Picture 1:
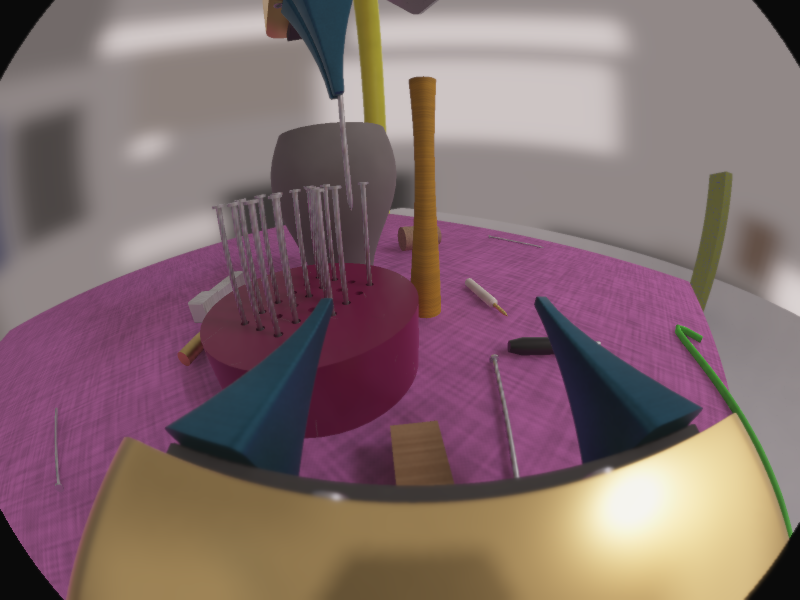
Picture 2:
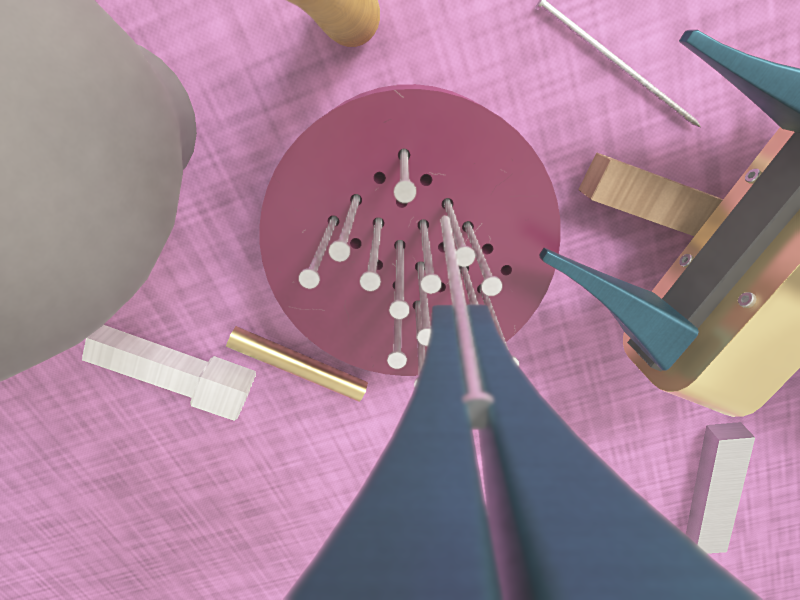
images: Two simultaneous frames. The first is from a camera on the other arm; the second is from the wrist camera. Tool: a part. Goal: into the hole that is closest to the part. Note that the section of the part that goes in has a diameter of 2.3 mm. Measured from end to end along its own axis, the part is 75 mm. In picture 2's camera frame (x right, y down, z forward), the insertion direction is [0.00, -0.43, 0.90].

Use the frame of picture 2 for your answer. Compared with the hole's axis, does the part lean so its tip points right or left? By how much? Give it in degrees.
Right, 1.3 deg

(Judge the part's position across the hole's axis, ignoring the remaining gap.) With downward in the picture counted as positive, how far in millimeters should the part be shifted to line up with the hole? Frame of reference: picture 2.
-0.8 mm

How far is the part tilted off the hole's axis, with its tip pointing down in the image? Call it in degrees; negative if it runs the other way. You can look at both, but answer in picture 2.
-2.3

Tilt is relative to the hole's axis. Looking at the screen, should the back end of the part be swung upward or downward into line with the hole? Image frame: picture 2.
upward
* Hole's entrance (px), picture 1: [358, 293]
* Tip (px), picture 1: [351, 210]
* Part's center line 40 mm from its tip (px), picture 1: [341, 114]
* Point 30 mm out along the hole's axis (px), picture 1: [352, 228]
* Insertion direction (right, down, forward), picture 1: [0.03, 0.90, 0.42]
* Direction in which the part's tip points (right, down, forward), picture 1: [0.07, 0.90, 0.42]
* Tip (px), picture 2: [444, 215]
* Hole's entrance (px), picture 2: [426, 179]
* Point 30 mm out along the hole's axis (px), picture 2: [431, 204]
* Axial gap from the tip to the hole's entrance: 38.5 mm
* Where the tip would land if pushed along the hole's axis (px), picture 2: [435, 182]
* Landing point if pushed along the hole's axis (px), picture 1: [358, 295]

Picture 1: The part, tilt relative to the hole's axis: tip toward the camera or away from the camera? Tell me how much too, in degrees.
Toward, 0.7 deg
